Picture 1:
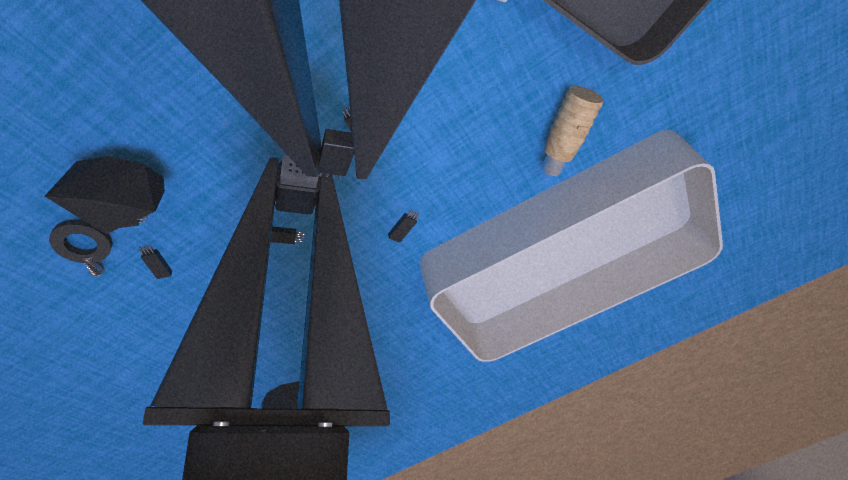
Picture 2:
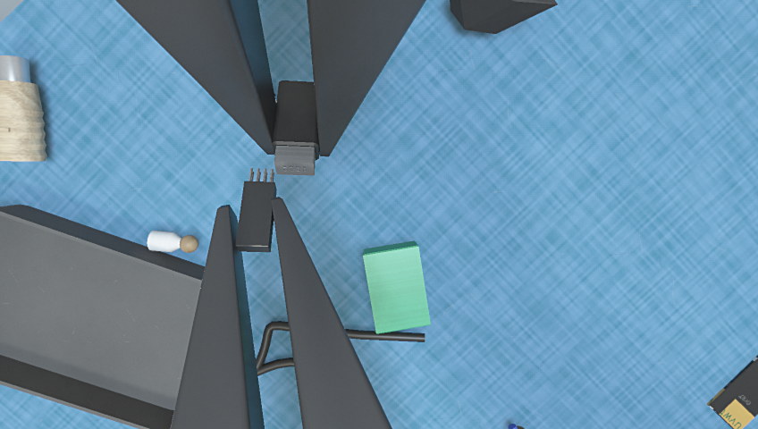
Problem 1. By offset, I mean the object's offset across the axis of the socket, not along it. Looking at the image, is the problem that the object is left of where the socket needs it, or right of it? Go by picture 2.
It's left of it.
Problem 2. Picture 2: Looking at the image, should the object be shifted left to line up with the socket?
No
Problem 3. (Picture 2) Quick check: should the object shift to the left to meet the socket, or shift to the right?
It should shift to the right.
